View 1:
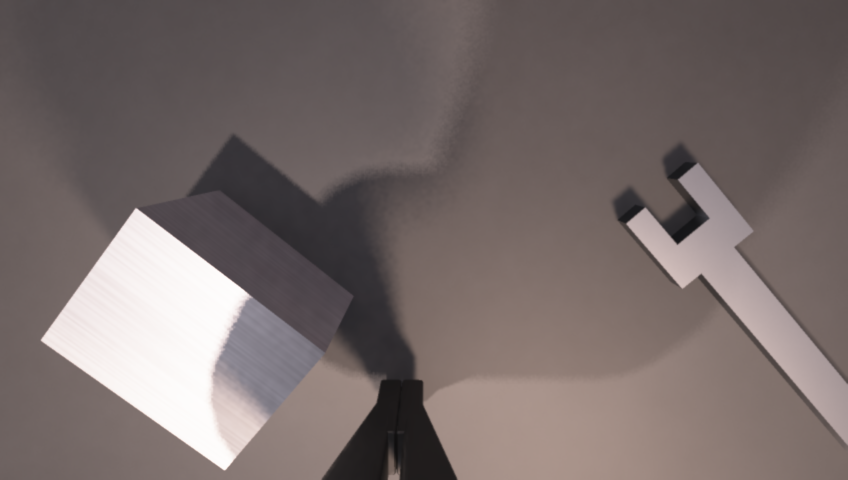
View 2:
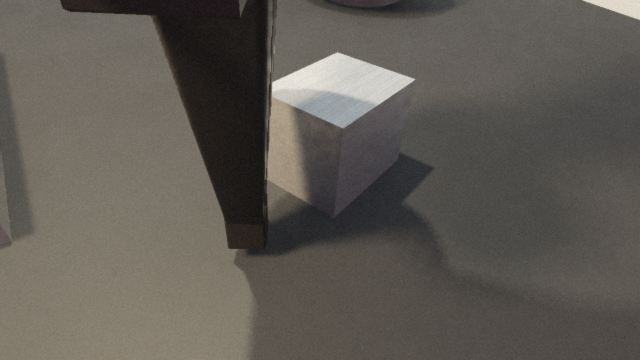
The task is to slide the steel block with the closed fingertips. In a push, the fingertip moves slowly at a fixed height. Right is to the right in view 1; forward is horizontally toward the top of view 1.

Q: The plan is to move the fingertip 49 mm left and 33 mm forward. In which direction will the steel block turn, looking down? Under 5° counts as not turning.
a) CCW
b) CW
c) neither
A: c

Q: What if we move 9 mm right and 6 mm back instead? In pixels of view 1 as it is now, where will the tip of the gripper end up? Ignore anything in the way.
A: (426, 413)

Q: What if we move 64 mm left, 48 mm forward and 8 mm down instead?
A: (233, 270)
